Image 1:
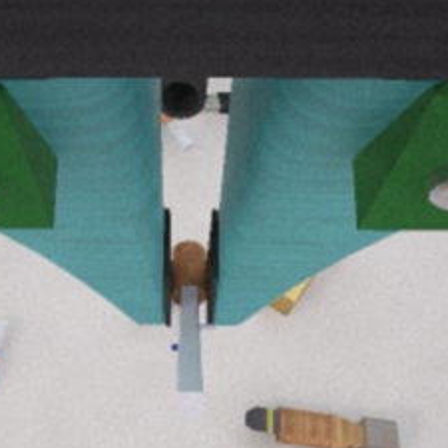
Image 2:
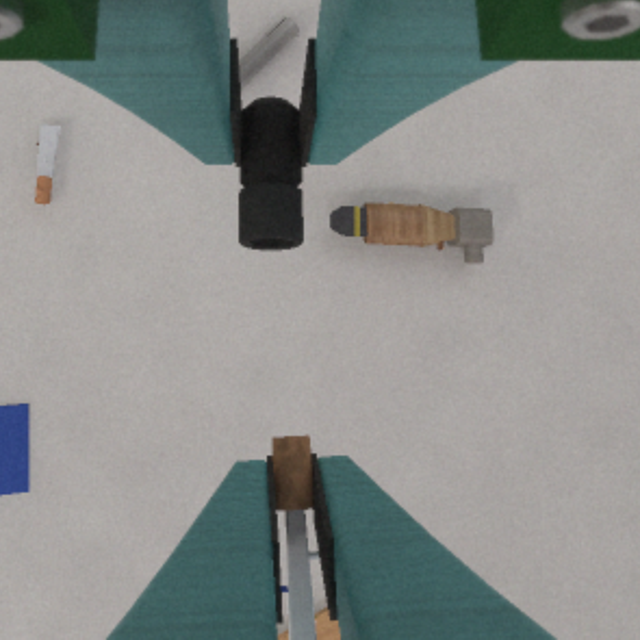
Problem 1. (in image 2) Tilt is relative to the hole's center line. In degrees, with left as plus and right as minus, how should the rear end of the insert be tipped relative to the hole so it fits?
+3°
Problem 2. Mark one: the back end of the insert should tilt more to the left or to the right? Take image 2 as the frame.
left
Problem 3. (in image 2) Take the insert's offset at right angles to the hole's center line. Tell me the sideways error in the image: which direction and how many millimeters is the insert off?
Right, 2.9 mm
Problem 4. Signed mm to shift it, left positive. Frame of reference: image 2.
2.9 mm
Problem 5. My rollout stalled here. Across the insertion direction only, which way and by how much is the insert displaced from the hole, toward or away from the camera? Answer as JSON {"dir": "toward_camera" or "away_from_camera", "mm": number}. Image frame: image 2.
{"dir": "away_from_camera", "mm": 12.6}
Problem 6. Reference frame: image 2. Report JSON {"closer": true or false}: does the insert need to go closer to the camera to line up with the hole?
{"closer": true}
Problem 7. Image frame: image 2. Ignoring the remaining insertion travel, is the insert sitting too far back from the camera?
Yes.
